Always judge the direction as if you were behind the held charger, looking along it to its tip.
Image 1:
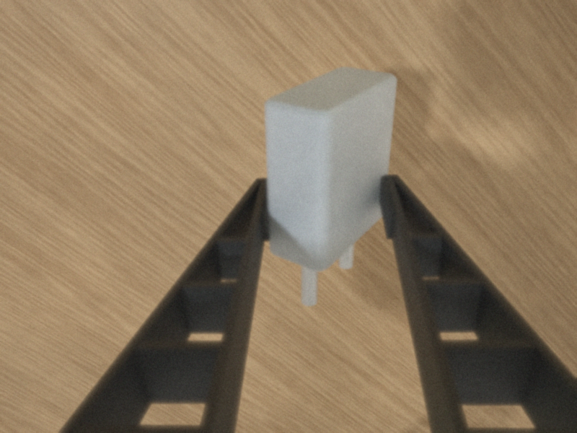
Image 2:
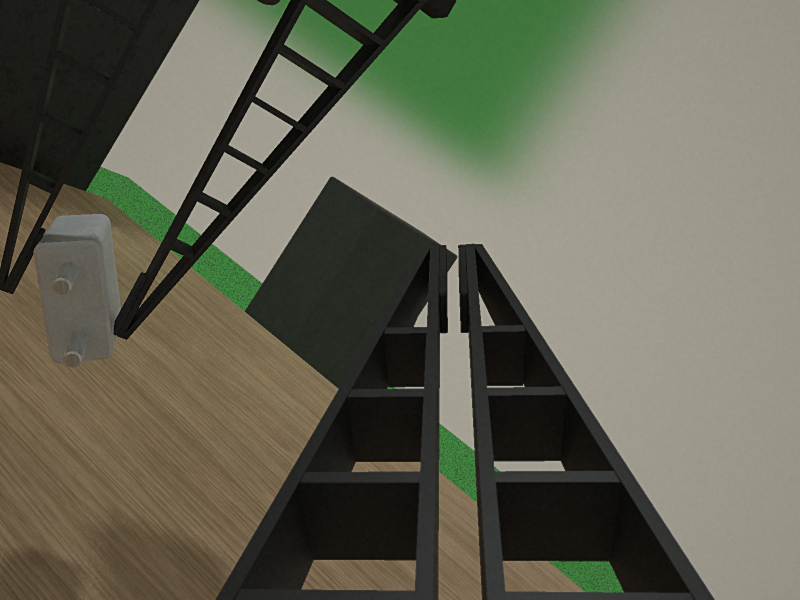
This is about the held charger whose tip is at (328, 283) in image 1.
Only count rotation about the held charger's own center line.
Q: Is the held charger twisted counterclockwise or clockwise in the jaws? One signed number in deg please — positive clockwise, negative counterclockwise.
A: 31
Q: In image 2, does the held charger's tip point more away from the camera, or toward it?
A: toward
